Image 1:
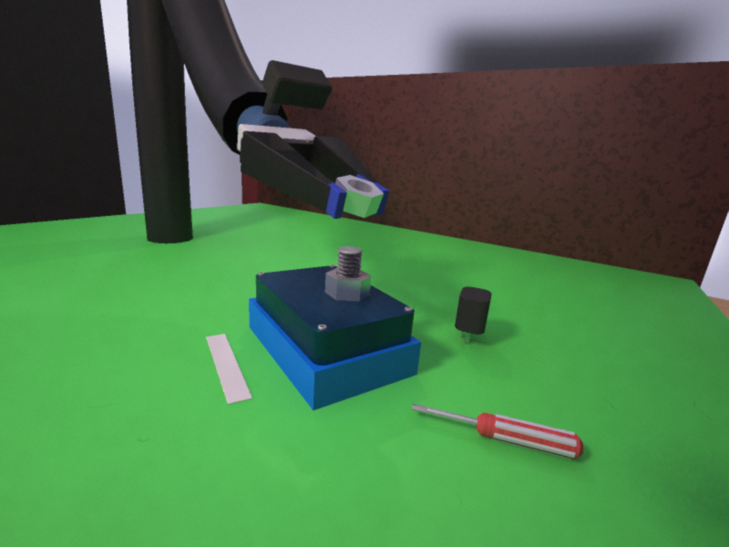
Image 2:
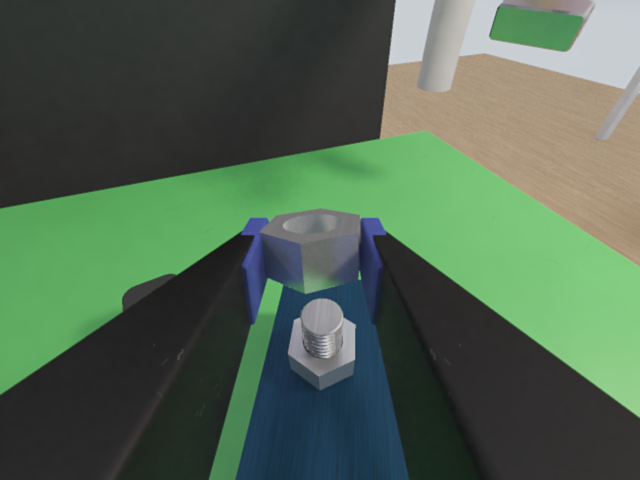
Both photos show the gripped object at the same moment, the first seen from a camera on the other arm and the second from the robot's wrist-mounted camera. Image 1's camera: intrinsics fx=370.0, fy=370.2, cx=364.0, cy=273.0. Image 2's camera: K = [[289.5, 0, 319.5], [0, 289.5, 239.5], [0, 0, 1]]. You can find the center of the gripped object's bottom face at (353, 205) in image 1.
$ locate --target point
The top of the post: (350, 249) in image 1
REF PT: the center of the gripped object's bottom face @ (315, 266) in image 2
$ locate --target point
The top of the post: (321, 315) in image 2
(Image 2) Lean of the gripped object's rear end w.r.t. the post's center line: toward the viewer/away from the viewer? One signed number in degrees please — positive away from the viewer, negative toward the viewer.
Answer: +21
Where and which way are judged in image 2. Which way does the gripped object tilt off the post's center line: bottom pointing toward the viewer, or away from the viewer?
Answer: toward
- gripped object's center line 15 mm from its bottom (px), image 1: (359, 188)
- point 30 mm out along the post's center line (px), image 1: (352, 211)
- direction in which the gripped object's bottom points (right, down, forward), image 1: [-0.32, 0.79, 0.52]
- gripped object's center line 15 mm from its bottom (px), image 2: (312, 228)
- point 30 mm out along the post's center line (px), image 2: (319, 271)
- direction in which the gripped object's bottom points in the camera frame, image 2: [0.06, 0.93, 0.37]
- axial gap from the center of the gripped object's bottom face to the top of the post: 34.0 mm
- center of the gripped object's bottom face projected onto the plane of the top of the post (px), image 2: (318, 317)
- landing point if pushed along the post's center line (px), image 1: (350, 248)
